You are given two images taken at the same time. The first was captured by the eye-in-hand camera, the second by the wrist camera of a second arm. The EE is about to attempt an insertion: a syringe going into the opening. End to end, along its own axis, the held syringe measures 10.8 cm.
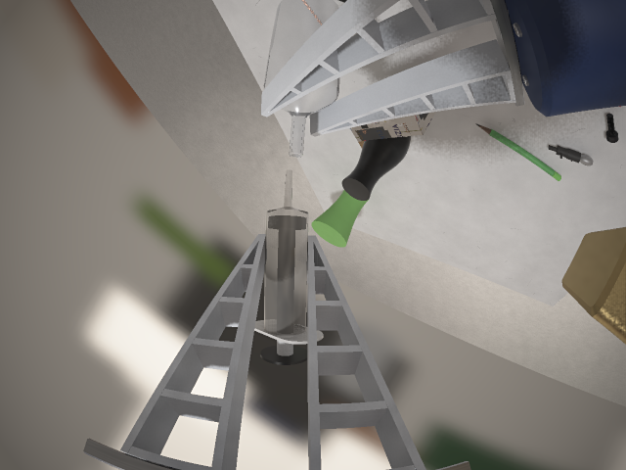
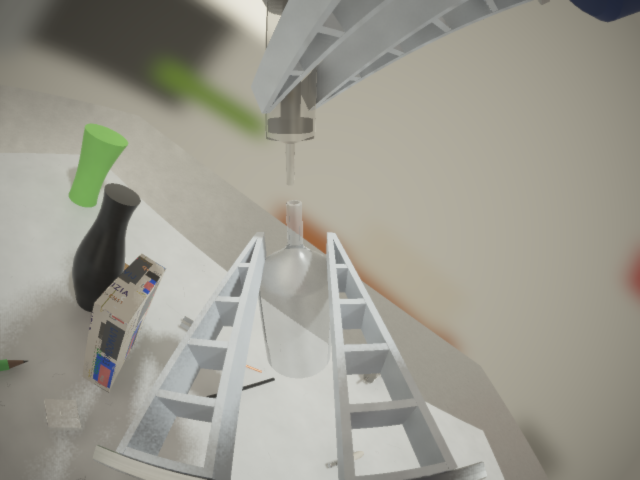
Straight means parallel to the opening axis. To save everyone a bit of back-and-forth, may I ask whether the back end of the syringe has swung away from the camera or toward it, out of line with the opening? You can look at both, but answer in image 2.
Toward
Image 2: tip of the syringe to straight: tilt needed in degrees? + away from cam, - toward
-3°
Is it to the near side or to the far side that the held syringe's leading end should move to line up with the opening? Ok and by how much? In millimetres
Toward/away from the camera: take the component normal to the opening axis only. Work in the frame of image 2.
Near side, 7 mm
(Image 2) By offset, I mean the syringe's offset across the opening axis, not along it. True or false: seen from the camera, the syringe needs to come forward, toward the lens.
True
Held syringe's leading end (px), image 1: (289, 170)
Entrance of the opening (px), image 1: (296, 155)
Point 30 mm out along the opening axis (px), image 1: (292, 208)
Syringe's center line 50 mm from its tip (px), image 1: (286, 257)
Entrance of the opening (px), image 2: (294, 202)
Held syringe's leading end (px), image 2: (290, 184)
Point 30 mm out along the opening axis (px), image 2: (293, 142)
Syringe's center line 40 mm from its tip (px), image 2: (290, 105)
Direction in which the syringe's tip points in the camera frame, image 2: [-0.03, 0.86, 0.50]
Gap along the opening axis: 7 mm
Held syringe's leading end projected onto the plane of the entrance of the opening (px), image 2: (290, 197)
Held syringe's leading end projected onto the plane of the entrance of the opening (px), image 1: (290, 158)
